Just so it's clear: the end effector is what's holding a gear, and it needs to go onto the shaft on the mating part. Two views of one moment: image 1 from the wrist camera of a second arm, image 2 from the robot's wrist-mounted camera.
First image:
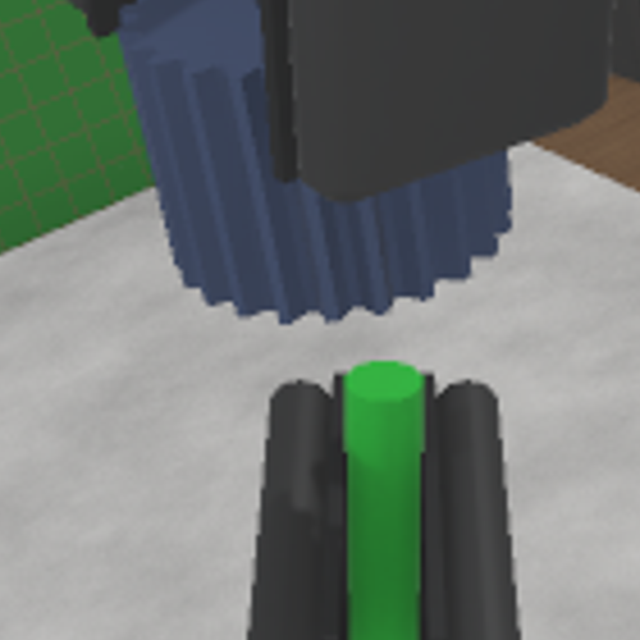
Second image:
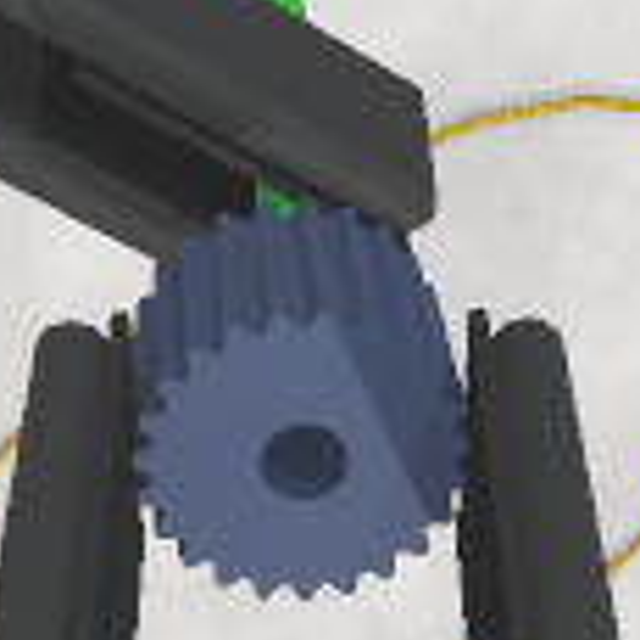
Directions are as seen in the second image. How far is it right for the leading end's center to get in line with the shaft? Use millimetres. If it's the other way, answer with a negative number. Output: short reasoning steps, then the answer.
Leading end at [287, 341], shaft at [297, 274]
Gap along the axis ≈ 12.4 mm
Pushed straight on, it lands at [279, 231]
Its miss has a component of 15.0 px left
Scale that way ≈ 14.2 px/mm
Offset = 15.0 / 14.2 = 1.1 mm
Answer: 1.1
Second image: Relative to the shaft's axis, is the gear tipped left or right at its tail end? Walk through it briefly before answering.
Leading end at [287, 341]
10 mm back along its center line: [298, 422]
If it were straight, that would be at [294, 441]
The difference has a component of 5.3 px right
At about 16.35 px/mm, that's 5.3 / 16.35 = 0.3 mm
Its tail end leans asin(0.3 / 10) = 2° that way, so its leading end points left
Answer: Right
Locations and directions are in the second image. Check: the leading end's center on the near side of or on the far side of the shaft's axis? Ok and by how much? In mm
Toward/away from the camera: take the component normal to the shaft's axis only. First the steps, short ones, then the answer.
The second image: leading end at [287, 341], shaft at [297, 274]
The first image: leading end at [342, 229], shaft at [383, 380]
Let g be the gap along the axis, d the offset away from the second image's camera, and s the offset to the right in the second image
s ≈ -1.1 mm
In the second image it looks 4.2 mm out along the axis: 0.59 g + 0.81 d + 0.01 s = 4.2
In the first image it looks 8.9 mm out along the axis: 0.85 g + 0.31 d + 0.42 s = 8.9
Solving: g = 12.4 mm, d = -3.8 mm
Answer: Near side, 3.8 mm
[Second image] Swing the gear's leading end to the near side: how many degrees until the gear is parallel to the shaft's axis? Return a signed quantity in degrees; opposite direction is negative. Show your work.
Leading end at [287, 341]
10 mm back along its center line: [298, 422]
If it were straight, that would be at [294, 441]
The difference has a component of 18.0 px to the near side
At about 12.55 px/mm, that's 18.0 / 12.55 = 1.4 mm
Its tail end leans asin(1.4 / 10) = 8° that way, so its leading end points to the far side
Answer: 8
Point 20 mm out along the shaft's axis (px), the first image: [383, 85]
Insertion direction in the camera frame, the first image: [0.00, 0.81, 0.59]
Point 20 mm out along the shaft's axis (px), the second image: [313, 461]
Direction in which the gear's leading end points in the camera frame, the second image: [-0.06, -0.54, 0.84]
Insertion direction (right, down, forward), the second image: [-0.04, -0.66, 0.75]
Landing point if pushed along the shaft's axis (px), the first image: [345, 406]
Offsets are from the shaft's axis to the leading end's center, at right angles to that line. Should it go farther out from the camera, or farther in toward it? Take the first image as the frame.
Farther out from the camera, 3.1 mm.
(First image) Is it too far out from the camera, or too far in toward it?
Too far in toward the camera, 3.1 mm.
